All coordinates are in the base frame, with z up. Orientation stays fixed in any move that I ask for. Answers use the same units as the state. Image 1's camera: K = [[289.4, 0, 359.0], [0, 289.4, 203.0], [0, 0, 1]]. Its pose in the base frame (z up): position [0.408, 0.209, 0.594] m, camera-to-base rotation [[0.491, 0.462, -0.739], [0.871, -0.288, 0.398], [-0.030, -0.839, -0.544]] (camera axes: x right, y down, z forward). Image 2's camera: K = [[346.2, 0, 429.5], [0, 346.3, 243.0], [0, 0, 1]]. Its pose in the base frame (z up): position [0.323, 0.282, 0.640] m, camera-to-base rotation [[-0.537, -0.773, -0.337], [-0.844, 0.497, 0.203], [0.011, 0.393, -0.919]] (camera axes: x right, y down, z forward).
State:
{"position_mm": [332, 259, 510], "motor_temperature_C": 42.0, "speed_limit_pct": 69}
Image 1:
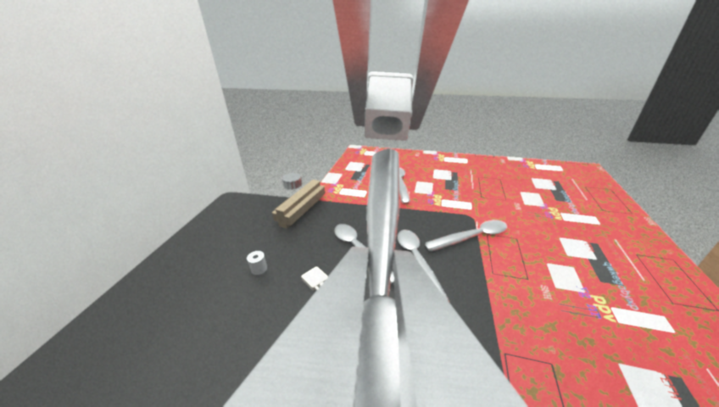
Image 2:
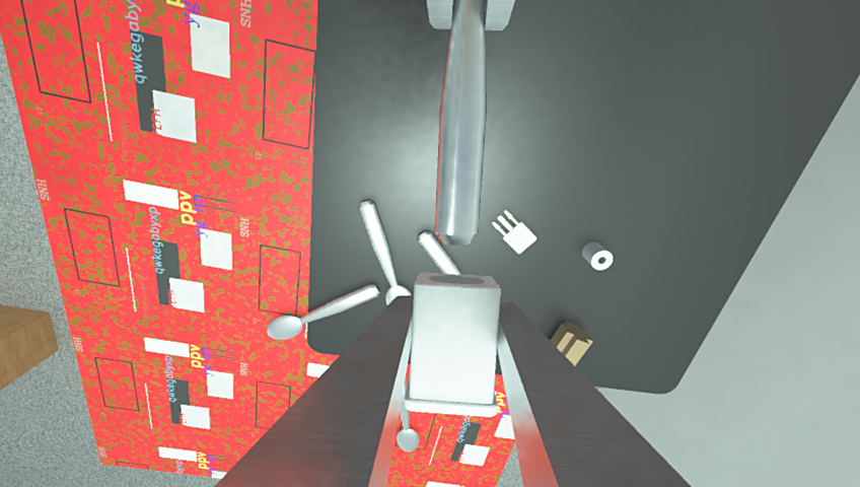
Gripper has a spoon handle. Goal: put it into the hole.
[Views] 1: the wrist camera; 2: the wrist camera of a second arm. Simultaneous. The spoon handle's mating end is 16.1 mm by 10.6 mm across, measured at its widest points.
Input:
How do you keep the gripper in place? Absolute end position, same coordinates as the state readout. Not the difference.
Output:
[332, 259, 510]
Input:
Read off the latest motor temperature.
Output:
42.0 C
